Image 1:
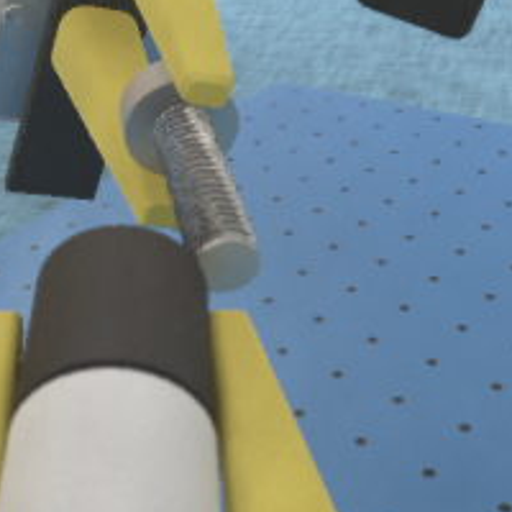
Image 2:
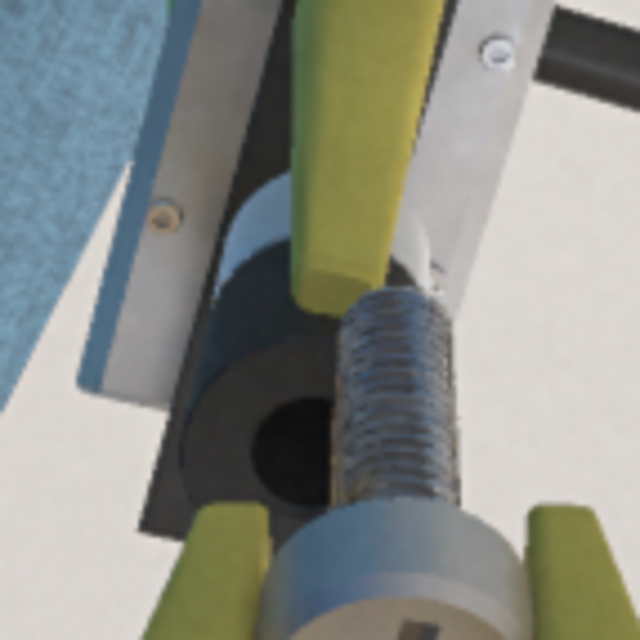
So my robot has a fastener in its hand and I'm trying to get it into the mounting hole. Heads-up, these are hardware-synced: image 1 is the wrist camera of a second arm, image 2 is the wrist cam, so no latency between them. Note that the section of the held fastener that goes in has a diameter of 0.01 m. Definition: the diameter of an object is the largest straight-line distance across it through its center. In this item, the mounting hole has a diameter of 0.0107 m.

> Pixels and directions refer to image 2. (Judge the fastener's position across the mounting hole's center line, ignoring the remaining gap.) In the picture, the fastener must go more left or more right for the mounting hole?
More left
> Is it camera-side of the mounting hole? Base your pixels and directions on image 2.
Yes.
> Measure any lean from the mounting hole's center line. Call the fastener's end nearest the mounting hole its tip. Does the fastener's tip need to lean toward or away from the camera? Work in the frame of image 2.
It needs to lean away from the camera.
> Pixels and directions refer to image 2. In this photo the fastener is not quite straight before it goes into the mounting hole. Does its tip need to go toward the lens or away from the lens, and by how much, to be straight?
Away from the lens, 11°
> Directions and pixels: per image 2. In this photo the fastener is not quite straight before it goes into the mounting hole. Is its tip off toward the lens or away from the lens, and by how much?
Toward the lens, 11°
